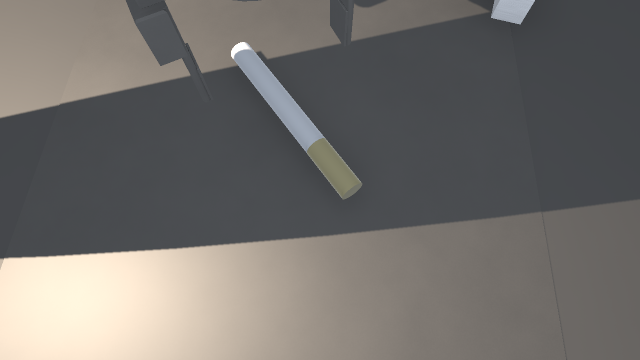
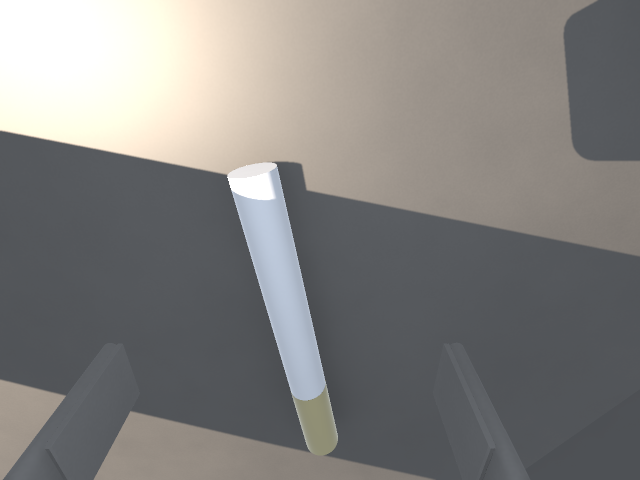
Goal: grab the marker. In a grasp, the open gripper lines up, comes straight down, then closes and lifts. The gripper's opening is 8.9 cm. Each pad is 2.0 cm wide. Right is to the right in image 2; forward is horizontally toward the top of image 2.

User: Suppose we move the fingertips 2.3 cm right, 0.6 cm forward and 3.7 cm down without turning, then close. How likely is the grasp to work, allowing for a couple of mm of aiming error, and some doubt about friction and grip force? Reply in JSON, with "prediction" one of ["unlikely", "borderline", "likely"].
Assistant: {"prediction": "likely"}

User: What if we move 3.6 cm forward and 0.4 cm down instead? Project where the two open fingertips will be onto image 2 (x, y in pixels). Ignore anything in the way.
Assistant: [105, 256] and [454, 255]
